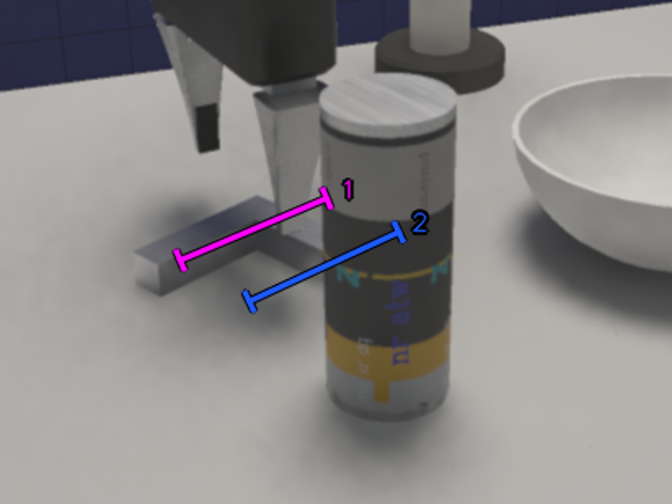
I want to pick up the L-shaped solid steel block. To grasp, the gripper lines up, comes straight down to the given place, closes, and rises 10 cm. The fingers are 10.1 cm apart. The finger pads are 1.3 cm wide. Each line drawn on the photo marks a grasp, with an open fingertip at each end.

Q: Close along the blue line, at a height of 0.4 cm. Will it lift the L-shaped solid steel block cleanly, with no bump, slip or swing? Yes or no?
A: Yes
